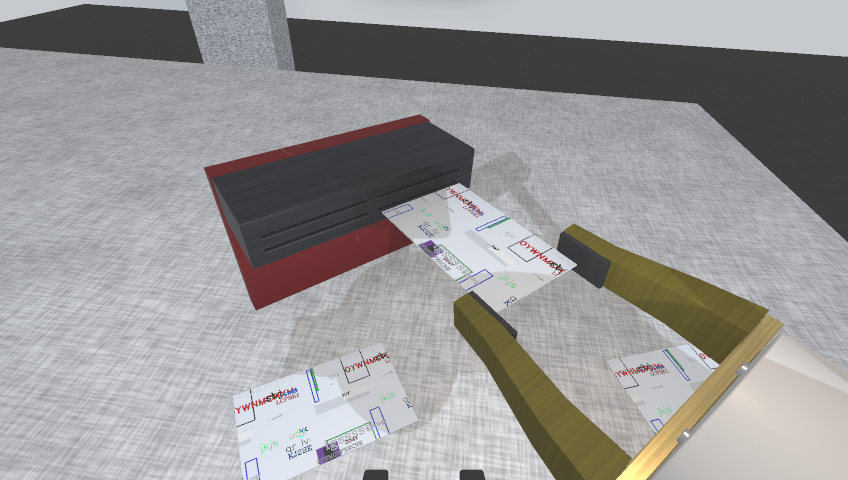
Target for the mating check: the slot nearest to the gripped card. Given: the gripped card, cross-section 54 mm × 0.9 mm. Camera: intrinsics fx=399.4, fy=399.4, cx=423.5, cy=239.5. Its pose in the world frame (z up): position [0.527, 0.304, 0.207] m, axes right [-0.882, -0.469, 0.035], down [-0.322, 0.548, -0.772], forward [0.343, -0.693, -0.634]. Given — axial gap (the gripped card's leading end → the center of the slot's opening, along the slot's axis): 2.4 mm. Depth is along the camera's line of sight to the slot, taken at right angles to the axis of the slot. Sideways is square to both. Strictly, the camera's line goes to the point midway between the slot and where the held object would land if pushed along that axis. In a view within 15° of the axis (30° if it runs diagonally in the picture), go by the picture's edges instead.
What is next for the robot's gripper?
It's lined up and straight, so push it straight in.
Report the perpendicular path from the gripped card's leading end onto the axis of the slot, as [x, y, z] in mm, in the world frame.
[-0.1, -0.1, 0.0]
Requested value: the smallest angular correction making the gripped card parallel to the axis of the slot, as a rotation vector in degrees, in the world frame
[0, 0, 0]
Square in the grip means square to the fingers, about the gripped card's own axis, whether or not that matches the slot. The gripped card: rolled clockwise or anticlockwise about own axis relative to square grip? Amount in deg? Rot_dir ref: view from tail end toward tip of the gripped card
clockwise, 7.5°
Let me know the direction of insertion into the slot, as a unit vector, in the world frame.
[0.90, -0.44, 0.00]
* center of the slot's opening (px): (420, 194)
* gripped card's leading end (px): (422, 197)
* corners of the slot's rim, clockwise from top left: (379, 208), (456, 180), (456, 183), (379, 211)
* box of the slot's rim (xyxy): [379, 180, 456, 211]
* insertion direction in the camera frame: [-0.59, -0.53, 0.61]
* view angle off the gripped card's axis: 48.0°
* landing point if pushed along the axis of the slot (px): (420, 195)
